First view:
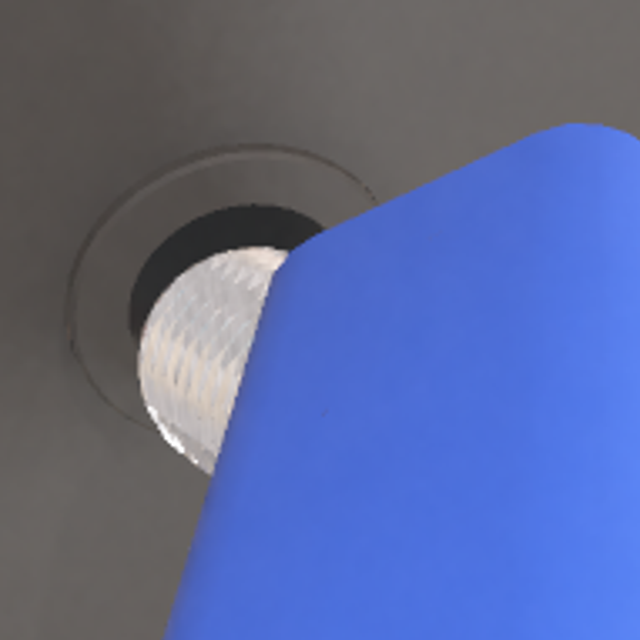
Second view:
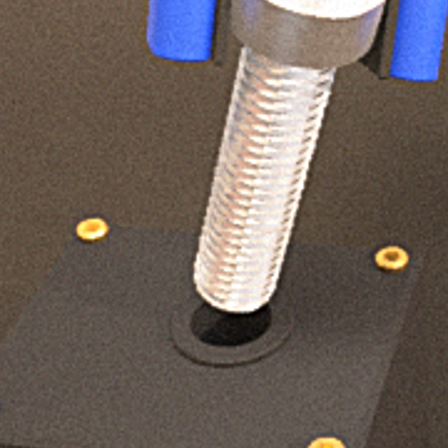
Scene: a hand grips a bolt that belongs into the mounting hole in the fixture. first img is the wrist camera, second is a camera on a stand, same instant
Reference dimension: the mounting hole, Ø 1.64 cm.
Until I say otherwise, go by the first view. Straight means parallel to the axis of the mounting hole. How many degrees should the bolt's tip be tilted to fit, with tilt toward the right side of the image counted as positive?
11.1°

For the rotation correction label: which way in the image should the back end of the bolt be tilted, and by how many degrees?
Left, 11.1°

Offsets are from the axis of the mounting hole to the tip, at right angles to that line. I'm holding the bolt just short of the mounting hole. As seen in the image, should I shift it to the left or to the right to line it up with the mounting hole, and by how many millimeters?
To the right, 1.4 mm

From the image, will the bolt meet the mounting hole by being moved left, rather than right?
No

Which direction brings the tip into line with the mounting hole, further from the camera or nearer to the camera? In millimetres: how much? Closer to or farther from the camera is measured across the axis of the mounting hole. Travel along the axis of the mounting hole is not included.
further, 1.3 mm

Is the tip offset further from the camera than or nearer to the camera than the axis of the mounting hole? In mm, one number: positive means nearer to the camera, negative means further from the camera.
1.3

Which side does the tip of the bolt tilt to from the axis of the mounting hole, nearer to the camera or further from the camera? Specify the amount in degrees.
further, 15.5 degrees

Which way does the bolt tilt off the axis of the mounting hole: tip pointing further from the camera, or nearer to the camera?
further
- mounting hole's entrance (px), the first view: (242, 303)
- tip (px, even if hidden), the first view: (245, 355)
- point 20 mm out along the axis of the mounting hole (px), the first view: (318, 450)
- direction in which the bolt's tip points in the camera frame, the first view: [-0.52, -0.16, 0.84]
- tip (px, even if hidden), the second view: (233, 282)
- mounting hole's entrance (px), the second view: (231, 319)
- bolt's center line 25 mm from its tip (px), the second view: (255, 193)
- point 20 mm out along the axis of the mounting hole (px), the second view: (219, 238)
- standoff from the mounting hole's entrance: 8.1 mm
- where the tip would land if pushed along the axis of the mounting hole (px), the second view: (237, 314)
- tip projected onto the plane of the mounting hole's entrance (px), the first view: (217, 298)

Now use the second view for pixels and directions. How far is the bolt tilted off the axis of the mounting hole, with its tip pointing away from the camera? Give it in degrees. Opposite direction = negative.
12.7

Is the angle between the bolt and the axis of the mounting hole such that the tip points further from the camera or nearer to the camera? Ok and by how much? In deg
further, 12.7 degrees
